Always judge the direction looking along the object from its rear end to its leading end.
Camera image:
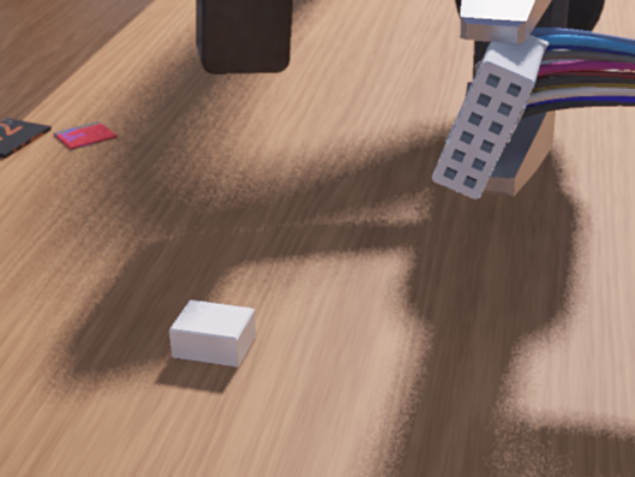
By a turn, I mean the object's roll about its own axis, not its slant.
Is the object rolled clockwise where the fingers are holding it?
no

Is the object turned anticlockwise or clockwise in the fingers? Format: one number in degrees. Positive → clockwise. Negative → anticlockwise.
-20
